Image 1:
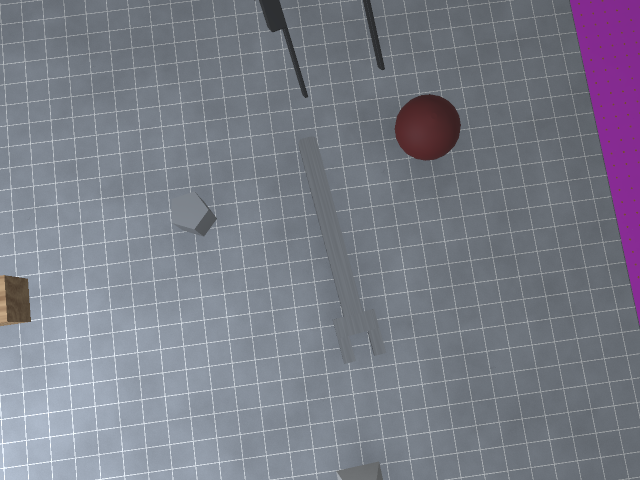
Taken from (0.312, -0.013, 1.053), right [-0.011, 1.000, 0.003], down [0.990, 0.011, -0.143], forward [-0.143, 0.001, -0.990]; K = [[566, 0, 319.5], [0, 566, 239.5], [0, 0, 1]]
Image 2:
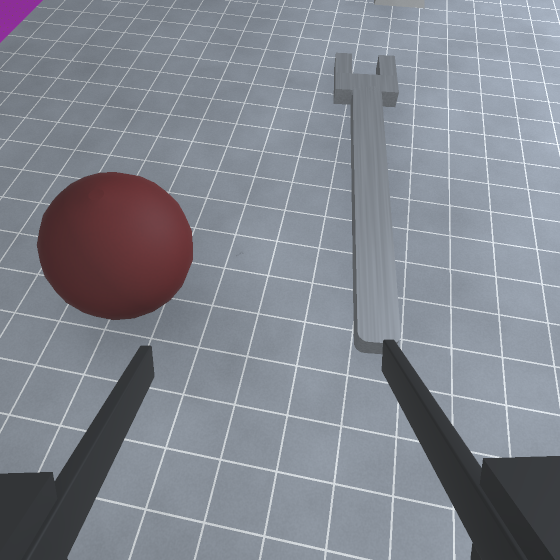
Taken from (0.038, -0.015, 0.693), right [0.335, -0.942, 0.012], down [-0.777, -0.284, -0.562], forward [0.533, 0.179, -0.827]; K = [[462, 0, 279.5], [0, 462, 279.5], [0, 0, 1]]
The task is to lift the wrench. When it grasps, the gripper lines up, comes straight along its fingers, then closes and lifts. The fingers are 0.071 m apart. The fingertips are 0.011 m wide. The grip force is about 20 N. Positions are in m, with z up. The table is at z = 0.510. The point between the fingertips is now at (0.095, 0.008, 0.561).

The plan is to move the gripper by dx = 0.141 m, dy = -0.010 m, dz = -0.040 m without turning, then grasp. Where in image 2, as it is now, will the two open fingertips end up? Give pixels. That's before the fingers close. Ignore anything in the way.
(311, 170) and (441, 168)

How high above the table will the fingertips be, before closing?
0.011 m

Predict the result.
It's held firmly, and lifts cleanly.
